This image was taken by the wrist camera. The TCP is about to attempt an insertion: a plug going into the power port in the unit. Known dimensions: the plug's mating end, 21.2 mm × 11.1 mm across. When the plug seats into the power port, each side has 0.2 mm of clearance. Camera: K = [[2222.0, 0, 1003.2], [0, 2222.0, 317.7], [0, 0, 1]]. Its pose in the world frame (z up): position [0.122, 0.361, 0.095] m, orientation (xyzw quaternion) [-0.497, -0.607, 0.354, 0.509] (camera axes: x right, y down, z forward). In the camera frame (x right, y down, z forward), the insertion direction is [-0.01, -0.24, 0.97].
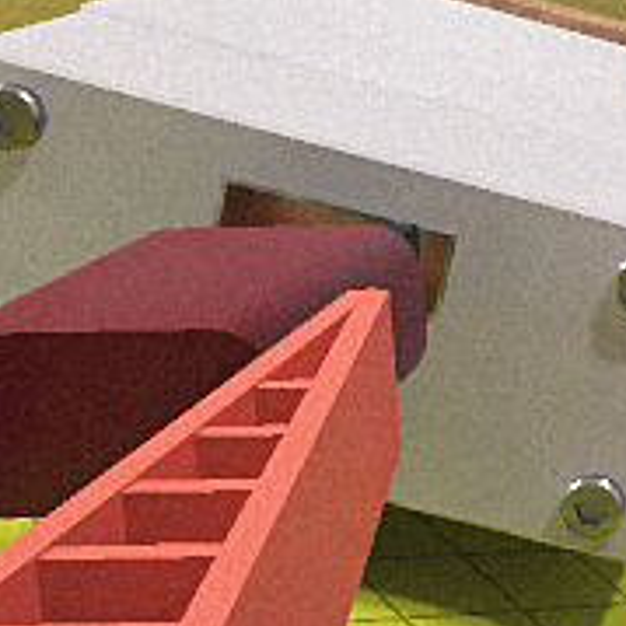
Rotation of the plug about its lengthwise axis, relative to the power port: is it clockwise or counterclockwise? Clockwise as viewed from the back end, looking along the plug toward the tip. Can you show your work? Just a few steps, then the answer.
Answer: Across its tip, its midline runs from (303, 225) to (313, 342)
Matched to the power port, that would run from (320, 227) to (296, 340)
So it's rolled about 16° counterclockwise
Answer: Counterclockwise
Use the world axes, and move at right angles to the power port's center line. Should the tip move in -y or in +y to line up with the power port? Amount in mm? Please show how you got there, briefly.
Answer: Move right ≈ -0.2 mm, along [0.00, 0.96, 0.27]
Move down in the image ≈ 0.0 mm, along [0.00, 0.27, -0.96]
y: -0.2 × 0.96 + 0.0 × 0.27 = -0.2 mm
Answer: -y, 0.2 mm
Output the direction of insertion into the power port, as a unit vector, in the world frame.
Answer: [-1.00, 0.00, 0.00]
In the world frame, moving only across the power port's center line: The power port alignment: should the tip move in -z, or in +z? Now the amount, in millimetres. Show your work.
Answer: Move right ≈ -0.2 mm, along [0.00, 0.96, 0.27]
Move down in the image ≈ 0.0 mm, along [0.00, 0.27, -0.96]
z: -0.2 × 0.27 + 0.0 × -0.96 = -0.1 mm
Answer: -z, 0.1 mm
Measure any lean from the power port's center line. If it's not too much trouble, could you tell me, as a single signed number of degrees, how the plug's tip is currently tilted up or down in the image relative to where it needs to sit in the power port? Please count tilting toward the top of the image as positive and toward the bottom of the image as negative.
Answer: -2°
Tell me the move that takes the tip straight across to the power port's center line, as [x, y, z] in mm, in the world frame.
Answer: [0.0, -0.2, 0.0]
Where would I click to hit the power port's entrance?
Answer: (327, 268)
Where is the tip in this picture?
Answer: (308, 284)
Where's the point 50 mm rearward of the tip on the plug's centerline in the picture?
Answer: (104, 424)
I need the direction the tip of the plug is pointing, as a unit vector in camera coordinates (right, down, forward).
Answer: [-0.02, -0.21, 0.98]
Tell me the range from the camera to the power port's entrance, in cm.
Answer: 22.3 cm
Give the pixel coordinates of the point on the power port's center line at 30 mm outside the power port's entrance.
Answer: (225, 348)
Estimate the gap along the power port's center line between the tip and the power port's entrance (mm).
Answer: 6.7 mm
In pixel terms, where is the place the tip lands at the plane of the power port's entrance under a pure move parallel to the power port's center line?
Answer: (329, 268)
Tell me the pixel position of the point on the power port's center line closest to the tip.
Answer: (306, 284)
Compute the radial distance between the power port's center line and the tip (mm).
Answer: 0.2 mm
